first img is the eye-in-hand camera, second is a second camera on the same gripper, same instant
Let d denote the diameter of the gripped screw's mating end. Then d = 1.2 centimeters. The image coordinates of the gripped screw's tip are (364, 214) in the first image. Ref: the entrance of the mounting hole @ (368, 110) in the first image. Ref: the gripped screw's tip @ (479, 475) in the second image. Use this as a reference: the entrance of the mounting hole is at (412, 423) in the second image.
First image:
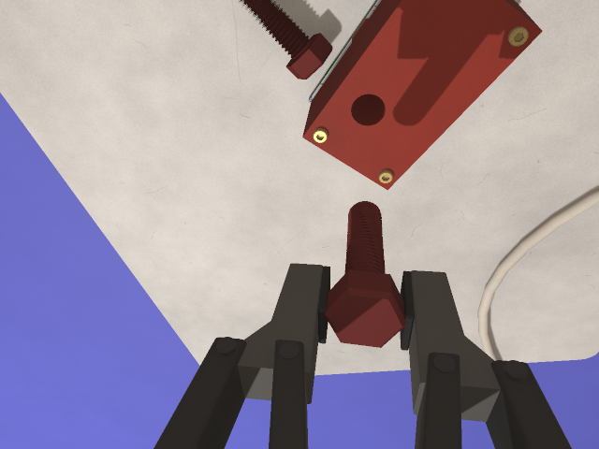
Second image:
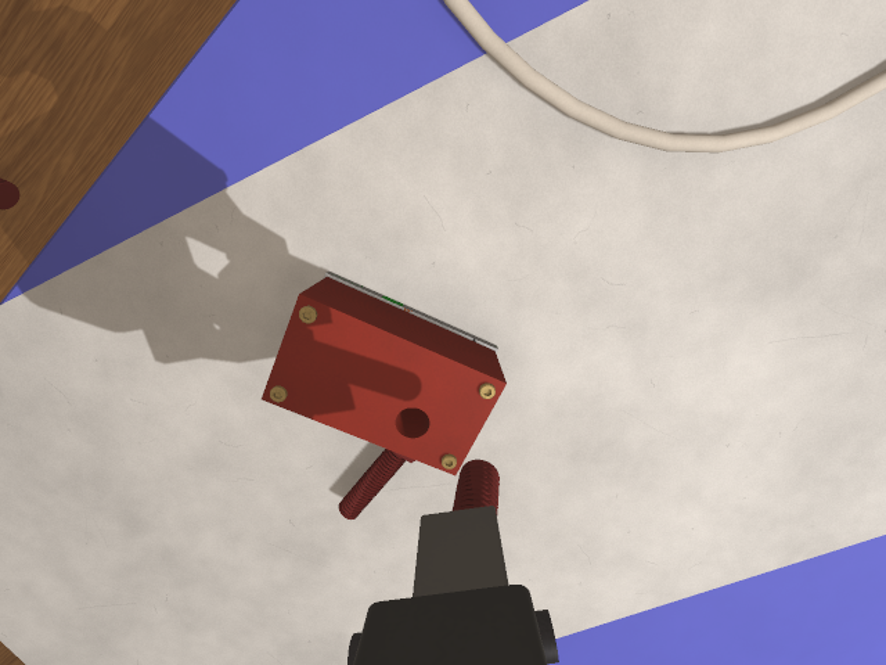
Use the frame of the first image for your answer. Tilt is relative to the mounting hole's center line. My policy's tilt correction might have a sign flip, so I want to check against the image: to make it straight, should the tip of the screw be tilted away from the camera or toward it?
The tip should be tilted toward the camera.
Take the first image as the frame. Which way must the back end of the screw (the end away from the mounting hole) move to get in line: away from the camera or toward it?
Away from the camera
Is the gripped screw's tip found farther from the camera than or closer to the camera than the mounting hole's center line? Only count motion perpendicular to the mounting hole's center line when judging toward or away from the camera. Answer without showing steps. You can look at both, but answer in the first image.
Farther
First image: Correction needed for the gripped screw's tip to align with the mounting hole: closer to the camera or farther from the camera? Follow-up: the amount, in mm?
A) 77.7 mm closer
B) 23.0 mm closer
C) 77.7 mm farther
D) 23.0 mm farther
B
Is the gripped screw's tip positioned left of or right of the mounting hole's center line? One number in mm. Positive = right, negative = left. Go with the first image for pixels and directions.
-0.2
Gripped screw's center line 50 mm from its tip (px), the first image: (365, 303)
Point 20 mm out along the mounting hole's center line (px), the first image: (367, 134)
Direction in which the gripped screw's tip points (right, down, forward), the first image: [0.12, -0.50, 0.86]
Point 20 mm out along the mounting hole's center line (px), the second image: (408, 453)
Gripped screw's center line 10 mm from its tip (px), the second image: (476, 498)
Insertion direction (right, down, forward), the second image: [0.00, -0.30, 0.95]
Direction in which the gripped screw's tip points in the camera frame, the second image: [0.17, -0.31, 0.94]
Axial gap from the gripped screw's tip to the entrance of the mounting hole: 37.3 mm
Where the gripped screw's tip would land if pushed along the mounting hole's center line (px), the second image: (471, 413)
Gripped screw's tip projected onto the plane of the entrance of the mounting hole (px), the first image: (366, 160)
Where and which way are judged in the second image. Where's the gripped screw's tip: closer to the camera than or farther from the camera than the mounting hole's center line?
Closer
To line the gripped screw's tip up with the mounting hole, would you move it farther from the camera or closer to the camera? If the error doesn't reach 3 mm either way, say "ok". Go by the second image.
Farther
